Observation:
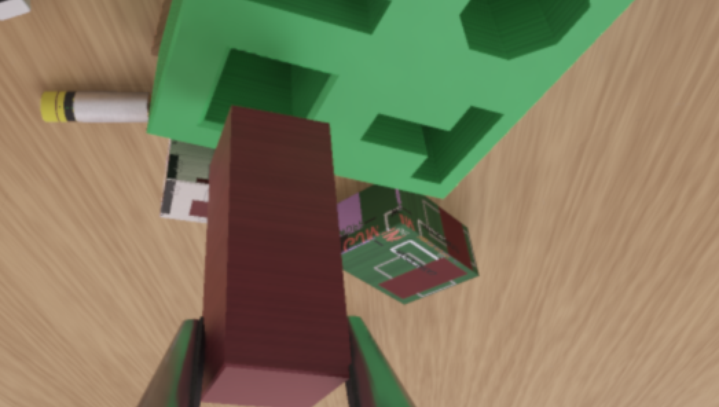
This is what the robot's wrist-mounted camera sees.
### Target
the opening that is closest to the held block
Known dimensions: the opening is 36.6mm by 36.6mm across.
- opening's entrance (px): (264, 101)
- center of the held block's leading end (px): (267, 143)
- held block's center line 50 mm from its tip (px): (269, 280)
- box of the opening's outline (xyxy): [203, 51, 331, 144]
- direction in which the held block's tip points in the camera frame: [0.01, -0.83, 0.56]
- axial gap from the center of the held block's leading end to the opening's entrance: 24.8 mm
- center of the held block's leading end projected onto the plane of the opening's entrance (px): (266, 91)
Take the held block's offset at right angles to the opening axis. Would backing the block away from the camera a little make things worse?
No
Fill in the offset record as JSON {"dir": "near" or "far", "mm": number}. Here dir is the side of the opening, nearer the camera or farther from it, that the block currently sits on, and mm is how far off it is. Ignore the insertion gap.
{"dir": "near", "mm": 5.0}
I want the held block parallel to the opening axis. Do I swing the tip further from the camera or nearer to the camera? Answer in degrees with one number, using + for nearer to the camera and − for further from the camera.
-3
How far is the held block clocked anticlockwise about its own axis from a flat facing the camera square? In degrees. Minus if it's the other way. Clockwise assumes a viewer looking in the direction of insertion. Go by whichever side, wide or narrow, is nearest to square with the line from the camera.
-17
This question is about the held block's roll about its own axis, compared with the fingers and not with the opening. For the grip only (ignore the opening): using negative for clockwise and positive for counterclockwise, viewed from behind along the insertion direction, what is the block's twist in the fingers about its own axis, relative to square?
-17°
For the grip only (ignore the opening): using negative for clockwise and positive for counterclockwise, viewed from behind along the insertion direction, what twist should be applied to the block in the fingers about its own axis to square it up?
17°
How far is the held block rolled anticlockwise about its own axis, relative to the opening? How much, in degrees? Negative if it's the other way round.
3
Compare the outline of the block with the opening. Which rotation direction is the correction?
Clockwise
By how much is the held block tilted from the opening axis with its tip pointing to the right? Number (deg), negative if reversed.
0
